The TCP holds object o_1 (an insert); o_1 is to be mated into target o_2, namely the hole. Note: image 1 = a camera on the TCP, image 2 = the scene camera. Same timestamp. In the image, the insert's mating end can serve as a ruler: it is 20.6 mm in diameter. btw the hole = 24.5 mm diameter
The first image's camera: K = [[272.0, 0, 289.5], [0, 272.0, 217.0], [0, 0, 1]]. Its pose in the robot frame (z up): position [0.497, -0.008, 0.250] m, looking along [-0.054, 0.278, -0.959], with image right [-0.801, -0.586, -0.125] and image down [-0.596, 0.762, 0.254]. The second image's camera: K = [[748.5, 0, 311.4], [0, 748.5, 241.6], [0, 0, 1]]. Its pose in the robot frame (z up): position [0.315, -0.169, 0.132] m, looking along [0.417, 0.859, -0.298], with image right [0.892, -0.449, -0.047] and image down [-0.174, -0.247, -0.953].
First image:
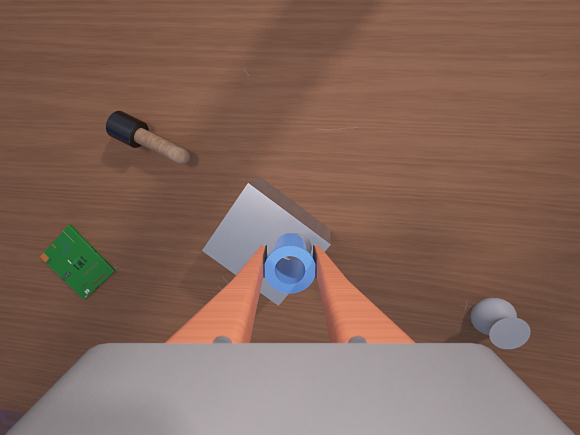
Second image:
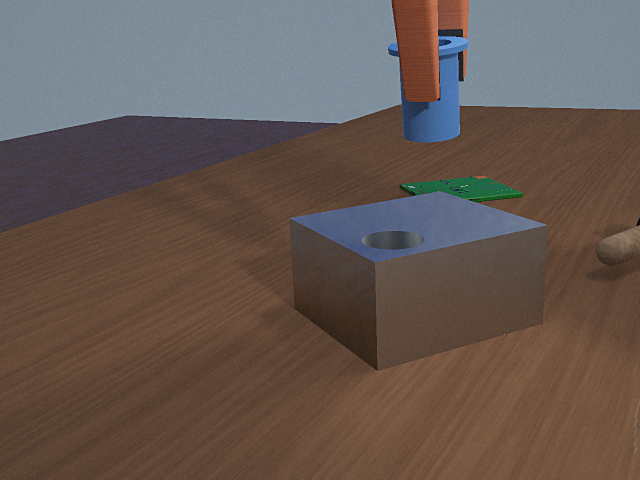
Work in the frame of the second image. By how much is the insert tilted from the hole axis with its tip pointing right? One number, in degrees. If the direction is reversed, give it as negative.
+2
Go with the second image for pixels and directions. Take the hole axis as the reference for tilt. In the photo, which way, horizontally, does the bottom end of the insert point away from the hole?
Right
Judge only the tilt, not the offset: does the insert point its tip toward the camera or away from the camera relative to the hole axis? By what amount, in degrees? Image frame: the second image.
away, 7°
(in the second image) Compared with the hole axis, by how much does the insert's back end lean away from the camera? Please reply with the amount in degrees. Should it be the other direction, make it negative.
-7
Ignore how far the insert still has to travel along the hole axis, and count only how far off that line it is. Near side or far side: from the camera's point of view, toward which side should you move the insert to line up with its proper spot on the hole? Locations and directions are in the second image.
Far side
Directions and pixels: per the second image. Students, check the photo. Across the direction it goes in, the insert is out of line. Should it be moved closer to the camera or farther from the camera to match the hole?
Farther
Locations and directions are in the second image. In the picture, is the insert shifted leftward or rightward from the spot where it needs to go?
It's shifted rightward.
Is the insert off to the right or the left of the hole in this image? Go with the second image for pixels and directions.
The right
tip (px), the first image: (290, 248)
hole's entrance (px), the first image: (296, 247)
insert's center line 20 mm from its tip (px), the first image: (290, 260)
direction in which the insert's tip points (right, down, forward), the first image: [0.00, -0.25, 0.97]
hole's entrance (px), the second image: (392, 239)
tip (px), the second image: (431, 134)
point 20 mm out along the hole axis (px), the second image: (392, 190)
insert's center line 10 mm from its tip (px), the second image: (430, 107)
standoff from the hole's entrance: 42 mm
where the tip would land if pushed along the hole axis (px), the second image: (431, 243)
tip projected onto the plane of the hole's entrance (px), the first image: (296, 229)
